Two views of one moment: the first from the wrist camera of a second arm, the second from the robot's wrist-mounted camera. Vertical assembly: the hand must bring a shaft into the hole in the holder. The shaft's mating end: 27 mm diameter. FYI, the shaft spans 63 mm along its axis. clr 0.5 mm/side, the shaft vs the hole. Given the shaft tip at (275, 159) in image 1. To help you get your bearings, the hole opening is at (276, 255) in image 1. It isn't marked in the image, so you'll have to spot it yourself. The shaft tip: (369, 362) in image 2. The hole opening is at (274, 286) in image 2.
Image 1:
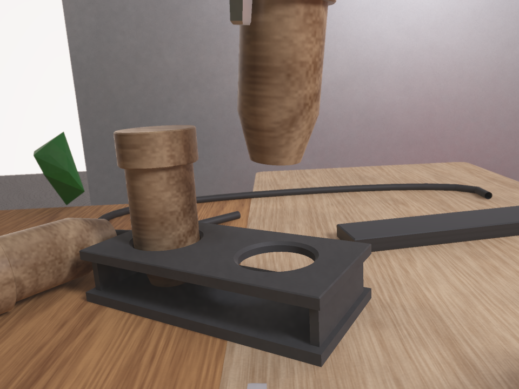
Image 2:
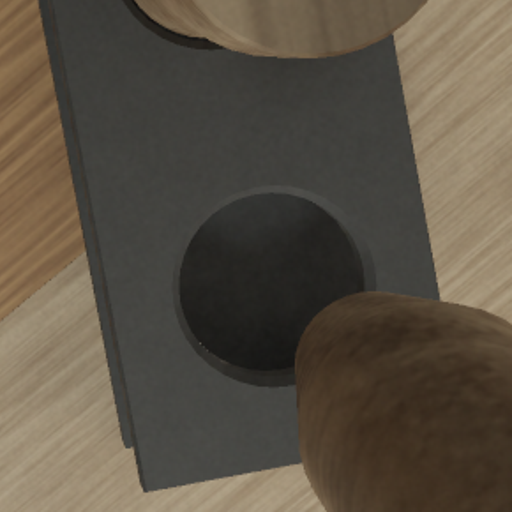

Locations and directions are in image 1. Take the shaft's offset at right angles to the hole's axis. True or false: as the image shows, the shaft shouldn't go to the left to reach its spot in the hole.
False
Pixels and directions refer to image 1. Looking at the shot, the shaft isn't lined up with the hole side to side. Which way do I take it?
Left
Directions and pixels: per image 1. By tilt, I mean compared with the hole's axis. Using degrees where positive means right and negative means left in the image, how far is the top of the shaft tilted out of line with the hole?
5.7°
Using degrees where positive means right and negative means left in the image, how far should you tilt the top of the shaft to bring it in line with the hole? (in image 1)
-5.7°
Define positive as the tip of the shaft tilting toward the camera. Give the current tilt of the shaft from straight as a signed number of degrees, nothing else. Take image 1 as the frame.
-4.3
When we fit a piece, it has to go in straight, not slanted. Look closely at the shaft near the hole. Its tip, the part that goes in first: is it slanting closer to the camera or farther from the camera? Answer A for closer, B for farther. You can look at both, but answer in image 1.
B
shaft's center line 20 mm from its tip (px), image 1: (278, 99)
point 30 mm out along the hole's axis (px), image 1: (272, 172)
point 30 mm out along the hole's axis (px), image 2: (346, 342)
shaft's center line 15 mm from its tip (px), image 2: (425, 422)
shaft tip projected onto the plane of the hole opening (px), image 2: (280, 293)
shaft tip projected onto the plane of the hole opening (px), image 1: (279, 254)
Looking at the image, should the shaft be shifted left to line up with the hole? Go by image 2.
Yes
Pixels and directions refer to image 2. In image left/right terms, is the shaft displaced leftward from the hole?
No
